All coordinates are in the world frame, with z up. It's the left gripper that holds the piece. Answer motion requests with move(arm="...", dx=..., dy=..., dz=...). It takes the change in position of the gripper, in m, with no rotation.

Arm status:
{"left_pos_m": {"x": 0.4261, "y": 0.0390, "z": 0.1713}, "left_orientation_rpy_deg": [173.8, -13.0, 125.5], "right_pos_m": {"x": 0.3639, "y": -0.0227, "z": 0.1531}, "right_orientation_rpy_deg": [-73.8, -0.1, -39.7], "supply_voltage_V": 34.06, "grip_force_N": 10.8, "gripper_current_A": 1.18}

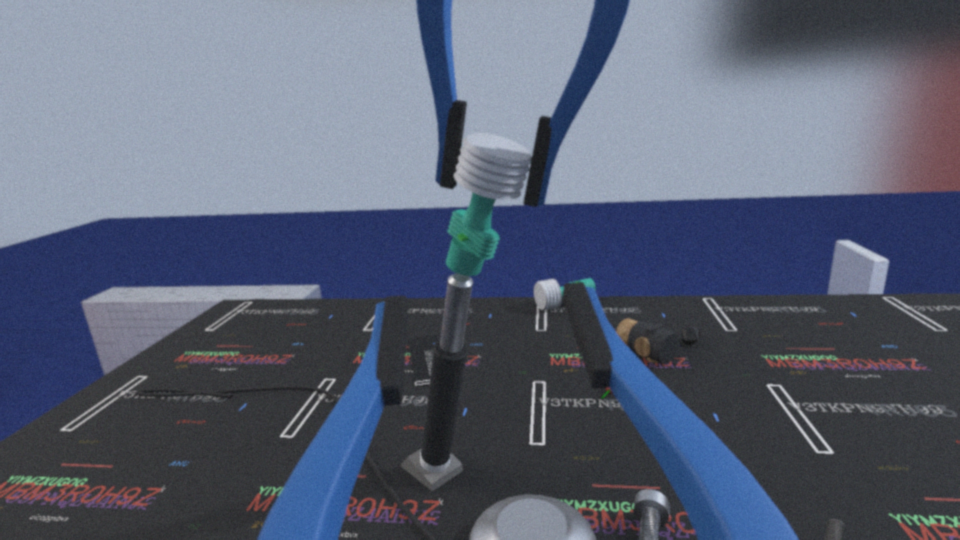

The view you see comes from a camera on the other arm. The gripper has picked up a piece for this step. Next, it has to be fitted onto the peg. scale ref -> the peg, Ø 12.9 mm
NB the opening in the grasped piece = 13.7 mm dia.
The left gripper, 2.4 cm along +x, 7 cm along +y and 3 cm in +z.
move(arm="left", dx=0.0240, dy=0.0700, dz=0.0300)
